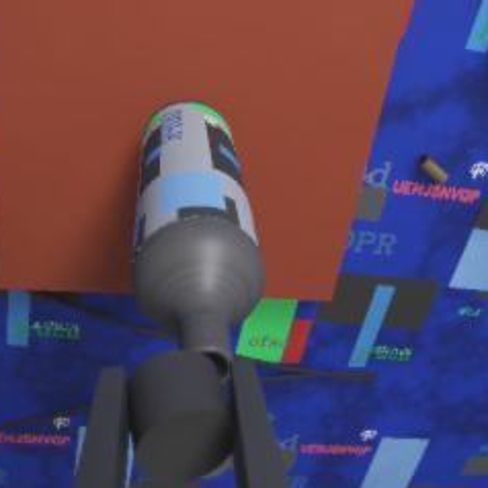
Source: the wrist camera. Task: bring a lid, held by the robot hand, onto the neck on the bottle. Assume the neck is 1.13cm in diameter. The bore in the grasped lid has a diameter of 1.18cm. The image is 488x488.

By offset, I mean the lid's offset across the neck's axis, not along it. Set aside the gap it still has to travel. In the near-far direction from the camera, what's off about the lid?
It's too near the camera.

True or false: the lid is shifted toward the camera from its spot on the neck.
True

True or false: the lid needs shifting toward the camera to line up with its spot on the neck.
False

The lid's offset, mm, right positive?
-7 mm

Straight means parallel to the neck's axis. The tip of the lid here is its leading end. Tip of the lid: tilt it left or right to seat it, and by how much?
Right by 10°

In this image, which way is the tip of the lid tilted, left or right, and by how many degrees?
Left, 10 degrees
